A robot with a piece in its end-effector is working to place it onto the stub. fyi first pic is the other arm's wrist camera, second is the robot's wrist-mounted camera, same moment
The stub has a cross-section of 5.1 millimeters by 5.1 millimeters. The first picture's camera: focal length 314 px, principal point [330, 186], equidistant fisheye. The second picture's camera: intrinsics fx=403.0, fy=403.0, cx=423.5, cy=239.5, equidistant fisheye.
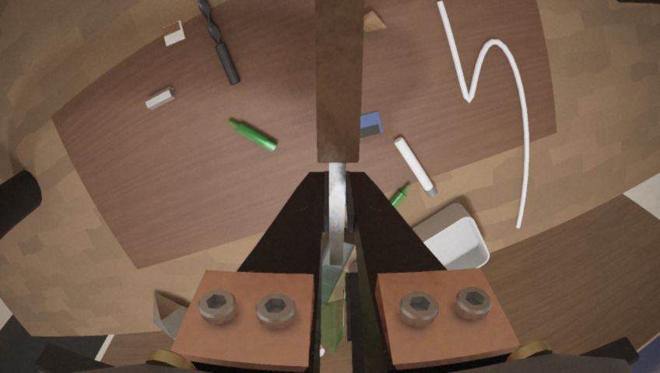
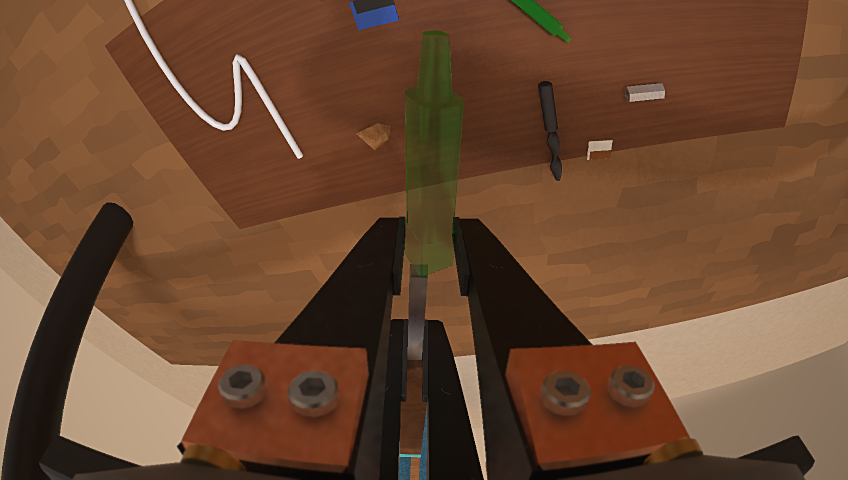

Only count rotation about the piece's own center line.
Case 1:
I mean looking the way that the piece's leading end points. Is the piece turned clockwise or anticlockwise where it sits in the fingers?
anticlockwise
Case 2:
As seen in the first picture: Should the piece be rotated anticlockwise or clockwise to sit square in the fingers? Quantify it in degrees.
anticlockwise, 28 degrees
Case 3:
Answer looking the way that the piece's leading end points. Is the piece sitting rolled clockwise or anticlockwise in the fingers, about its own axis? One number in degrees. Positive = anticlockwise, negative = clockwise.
28
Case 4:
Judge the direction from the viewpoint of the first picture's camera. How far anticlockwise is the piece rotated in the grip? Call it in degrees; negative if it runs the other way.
-28
